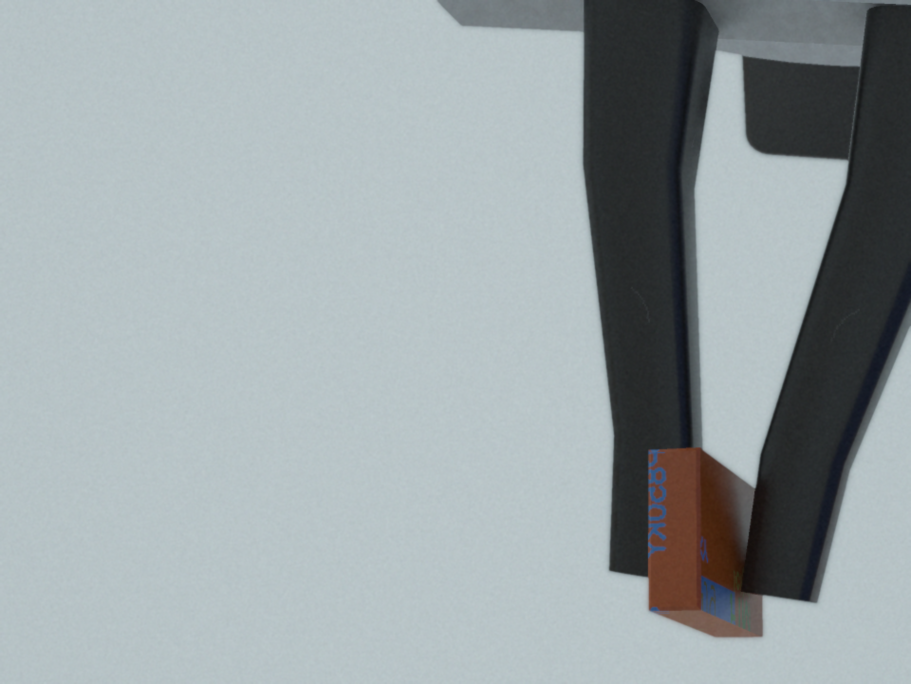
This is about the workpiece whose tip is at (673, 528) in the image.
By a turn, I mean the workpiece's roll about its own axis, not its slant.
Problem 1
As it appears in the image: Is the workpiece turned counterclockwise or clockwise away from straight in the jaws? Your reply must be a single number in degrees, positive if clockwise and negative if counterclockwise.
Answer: -9
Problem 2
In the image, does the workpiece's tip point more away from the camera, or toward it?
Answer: Toward
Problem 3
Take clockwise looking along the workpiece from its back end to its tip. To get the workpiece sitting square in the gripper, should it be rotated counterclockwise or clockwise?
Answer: Counterclockwise
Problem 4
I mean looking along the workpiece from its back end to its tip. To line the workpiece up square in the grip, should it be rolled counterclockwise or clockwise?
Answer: Counterclockwise
